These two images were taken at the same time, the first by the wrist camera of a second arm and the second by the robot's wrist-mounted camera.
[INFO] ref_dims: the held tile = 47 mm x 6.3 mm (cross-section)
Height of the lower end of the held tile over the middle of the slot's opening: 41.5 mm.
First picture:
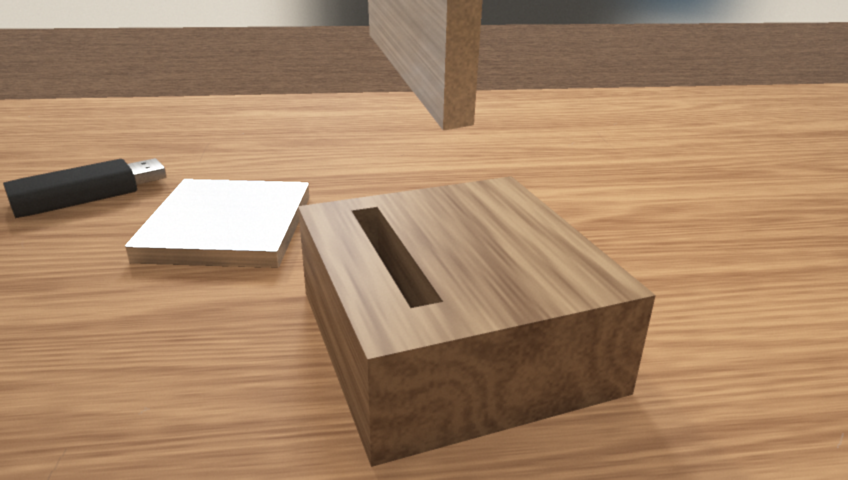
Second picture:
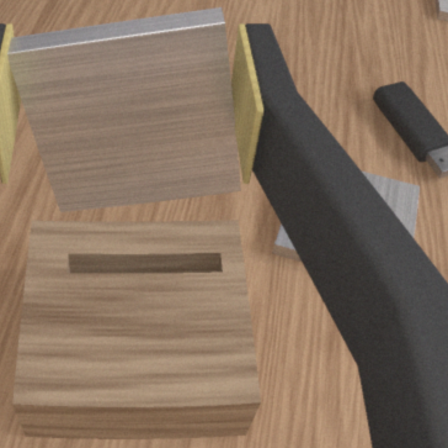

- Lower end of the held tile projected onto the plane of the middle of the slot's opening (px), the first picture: (414, 246)
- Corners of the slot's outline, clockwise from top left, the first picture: (351, 210), (377, 206), (443, 301), (410, 308)
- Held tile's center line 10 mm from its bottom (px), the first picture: (415, 29)
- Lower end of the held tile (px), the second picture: (149, 194)
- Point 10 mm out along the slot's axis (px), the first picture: (391, 213)
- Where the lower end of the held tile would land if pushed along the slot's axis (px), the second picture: (145, 279)
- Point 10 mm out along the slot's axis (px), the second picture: (145, 245)
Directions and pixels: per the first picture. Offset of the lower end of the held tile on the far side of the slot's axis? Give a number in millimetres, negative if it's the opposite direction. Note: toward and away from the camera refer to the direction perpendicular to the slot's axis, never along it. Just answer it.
2.1
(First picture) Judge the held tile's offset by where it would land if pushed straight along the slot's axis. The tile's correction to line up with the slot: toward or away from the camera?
Toward
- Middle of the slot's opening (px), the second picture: (144, 263)
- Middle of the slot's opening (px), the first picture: (391, 250)
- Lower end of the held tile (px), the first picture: (415, 75)
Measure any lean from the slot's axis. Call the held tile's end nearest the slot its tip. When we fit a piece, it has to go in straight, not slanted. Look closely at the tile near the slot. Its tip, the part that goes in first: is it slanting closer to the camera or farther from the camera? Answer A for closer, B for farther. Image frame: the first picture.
B
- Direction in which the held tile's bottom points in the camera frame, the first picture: [-0.01, 0.77, 0.64]
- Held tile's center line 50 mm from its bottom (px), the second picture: (114, 34)
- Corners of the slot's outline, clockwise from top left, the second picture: (68, 253), (220, 252), (222, 272), (66, 273)
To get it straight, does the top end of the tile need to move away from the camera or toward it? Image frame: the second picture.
Toward
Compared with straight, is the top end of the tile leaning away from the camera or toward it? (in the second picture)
Away
